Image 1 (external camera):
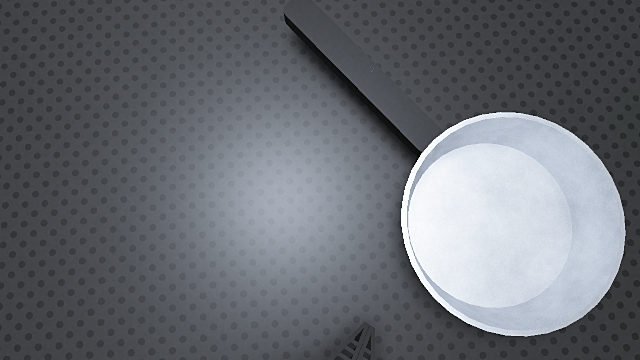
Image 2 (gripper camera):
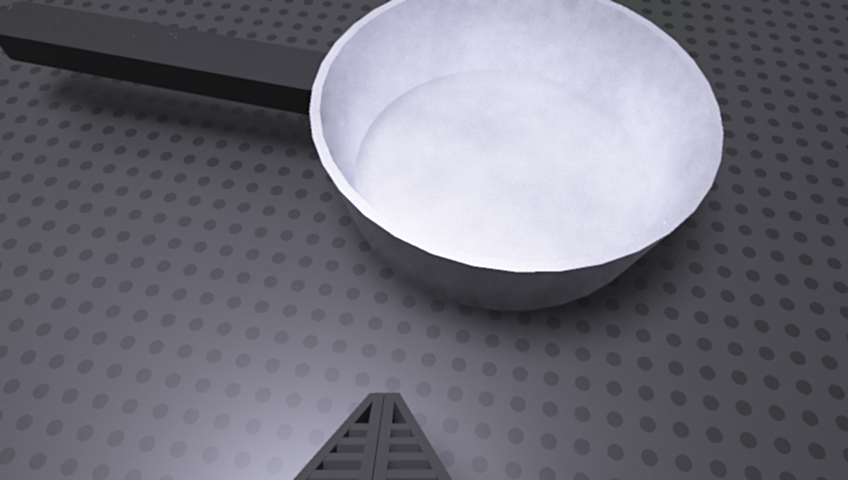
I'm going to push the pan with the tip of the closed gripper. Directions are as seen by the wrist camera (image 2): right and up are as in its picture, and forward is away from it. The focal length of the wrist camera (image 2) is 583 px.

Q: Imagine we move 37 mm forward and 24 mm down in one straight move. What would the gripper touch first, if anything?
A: The table

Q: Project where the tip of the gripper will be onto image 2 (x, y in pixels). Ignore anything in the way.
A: (391, 451)

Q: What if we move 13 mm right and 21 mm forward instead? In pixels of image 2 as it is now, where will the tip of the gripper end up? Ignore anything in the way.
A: (431, 392)
